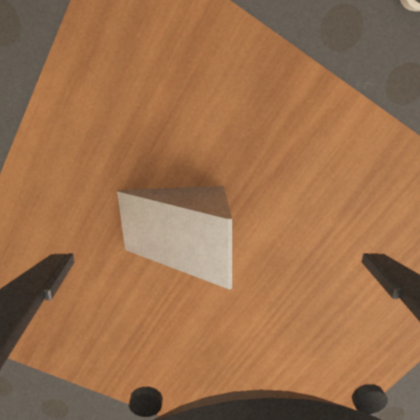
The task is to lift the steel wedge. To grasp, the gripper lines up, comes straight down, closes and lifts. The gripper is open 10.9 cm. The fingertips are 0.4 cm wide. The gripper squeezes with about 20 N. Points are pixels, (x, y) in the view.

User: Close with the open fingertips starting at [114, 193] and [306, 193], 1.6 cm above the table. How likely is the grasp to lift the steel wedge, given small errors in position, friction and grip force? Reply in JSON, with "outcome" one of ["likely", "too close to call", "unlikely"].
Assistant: {"outcome": "unlikely"}
